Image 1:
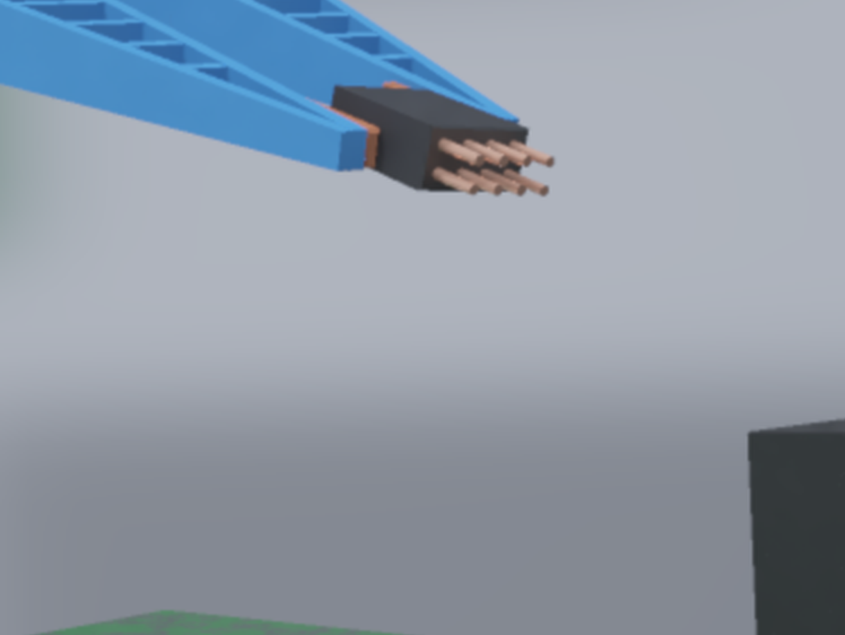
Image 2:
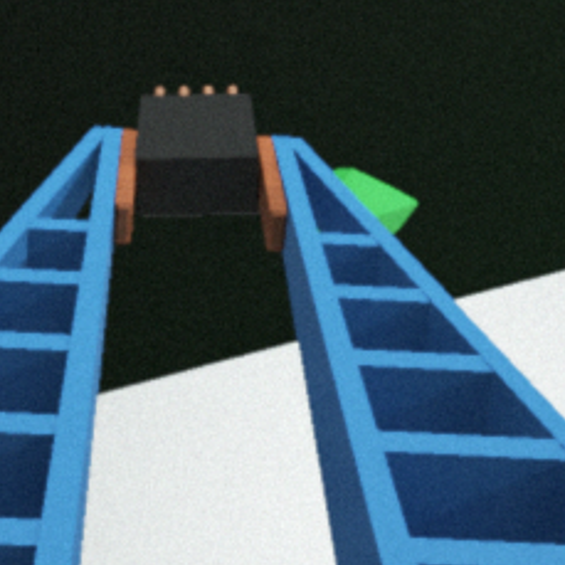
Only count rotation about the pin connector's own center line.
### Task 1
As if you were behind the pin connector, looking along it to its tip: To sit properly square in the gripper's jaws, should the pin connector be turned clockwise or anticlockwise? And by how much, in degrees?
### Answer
Clockwise, 4.9°
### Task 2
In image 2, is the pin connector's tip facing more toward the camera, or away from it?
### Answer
Away
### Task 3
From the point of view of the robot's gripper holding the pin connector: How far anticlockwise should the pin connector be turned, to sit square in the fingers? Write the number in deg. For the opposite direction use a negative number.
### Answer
-4.9
